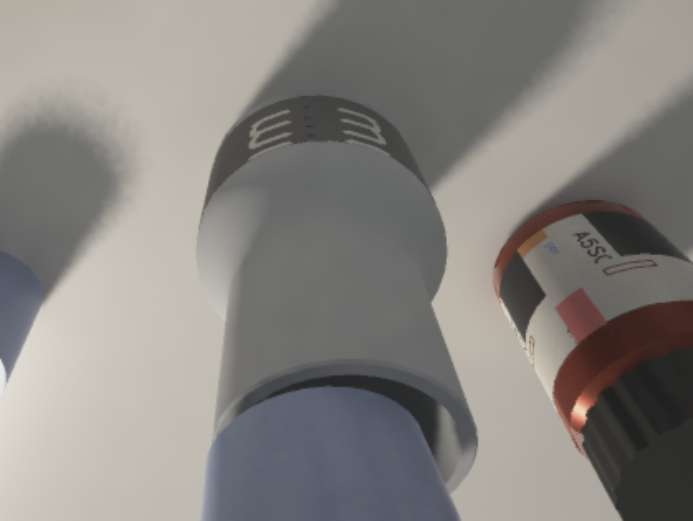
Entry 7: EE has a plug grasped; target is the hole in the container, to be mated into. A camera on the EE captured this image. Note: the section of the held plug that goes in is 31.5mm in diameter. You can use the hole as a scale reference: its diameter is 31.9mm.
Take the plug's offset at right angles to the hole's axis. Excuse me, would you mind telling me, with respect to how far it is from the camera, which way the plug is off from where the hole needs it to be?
Too near the camera
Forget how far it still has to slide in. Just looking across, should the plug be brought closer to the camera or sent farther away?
farther away
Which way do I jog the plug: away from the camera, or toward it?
away
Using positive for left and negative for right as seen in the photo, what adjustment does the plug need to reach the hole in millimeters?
-4 mm
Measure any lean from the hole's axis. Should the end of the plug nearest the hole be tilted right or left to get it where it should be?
right
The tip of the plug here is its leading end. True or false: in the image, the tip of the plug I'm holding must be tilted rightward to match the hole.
True
